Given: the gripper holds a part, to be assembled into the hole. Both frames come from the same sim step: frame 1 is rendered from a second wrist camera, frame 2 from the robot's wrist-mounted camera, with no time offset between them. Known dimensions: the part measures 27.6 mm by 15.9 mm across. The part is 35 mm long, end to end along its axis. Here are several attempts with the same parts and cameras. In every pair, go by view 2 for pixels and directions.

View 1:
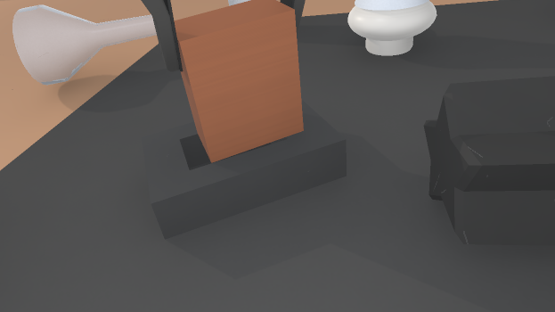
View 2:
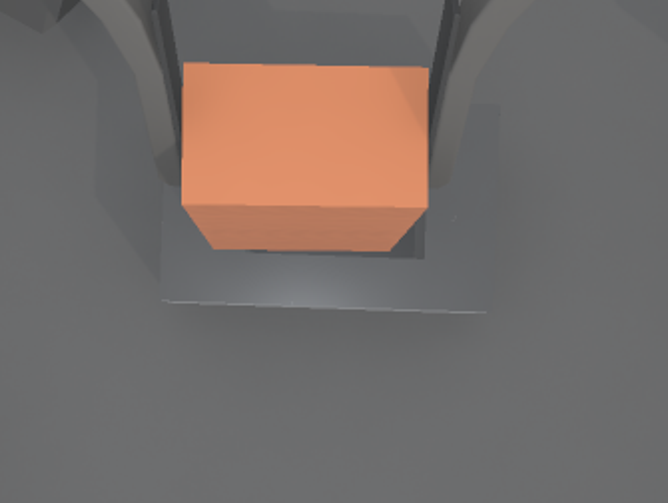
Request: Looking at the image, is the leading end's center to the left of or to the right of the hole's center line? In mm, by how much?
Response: left, 5 mm
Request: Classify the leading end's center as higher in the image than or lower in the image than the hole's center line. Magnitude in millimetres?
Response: 0 mm
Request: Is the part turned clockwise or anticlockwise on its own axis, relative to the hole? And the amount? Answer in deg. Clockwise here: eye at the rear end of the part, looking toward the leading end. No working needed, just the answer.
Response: anticlockwise, 2°
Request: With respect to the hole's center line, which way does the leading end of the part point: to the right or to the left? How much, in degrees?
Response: left, 1°
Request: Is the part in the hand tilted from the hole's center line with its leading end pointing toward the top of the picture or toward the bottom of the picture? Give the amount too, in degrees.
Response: down, 3°

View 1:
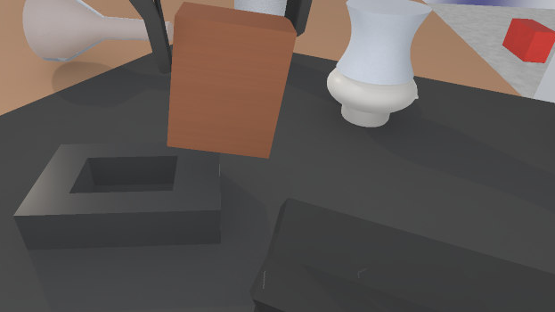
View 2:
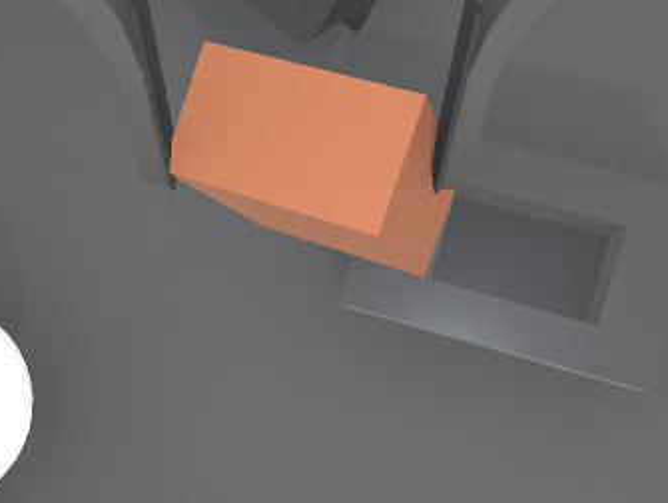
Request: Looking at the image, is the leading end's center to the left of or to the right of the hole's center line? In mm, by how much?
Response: left, 27 mm
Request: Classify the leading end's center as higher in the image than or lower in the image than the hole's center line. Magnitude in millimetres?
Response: higher, 7 mm
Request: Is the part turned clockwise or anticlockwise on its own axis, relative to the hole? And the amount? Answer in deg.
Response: clockwise, 3°
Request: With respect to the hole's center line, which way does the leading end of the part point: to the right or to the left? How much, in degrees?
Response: right, 8°
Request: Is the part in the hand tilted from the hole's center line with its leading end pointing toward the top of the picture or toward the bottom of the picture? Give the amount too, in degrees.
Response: down, 2°
